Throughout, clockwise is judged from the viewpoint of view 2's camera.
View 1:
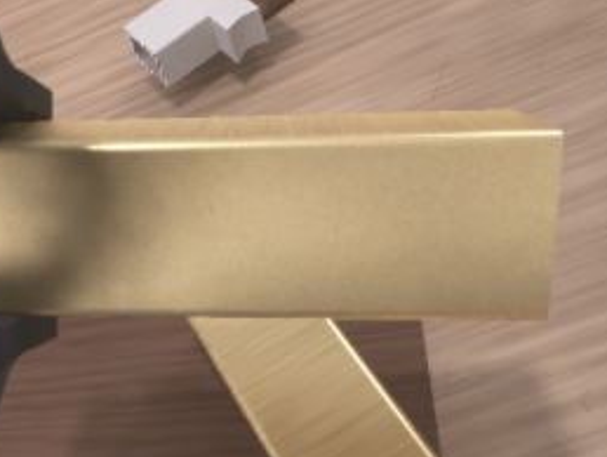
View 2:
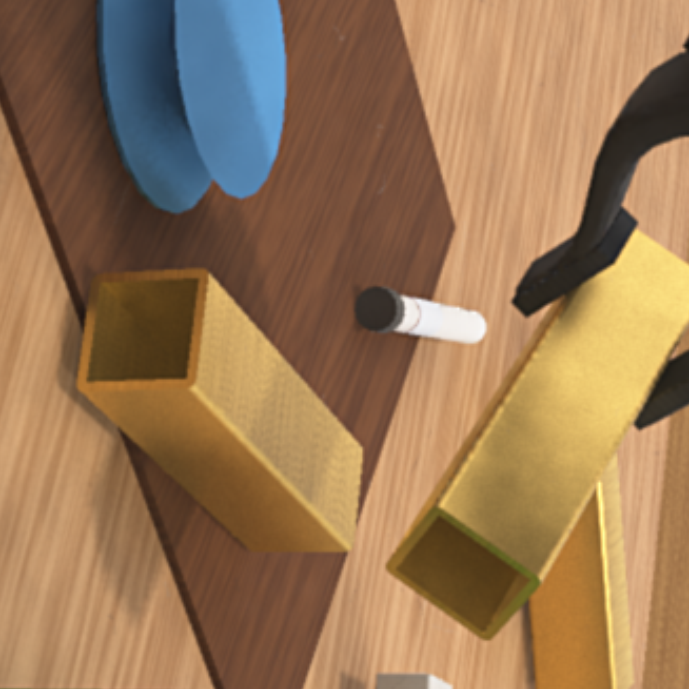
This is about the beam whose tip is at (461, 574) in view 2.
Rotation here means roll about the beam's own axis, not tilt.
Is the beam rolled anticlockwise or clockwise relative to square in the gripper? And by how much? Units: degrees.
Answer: 15° anticlockwise
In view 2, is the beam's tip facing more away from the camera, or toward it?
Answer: Toward
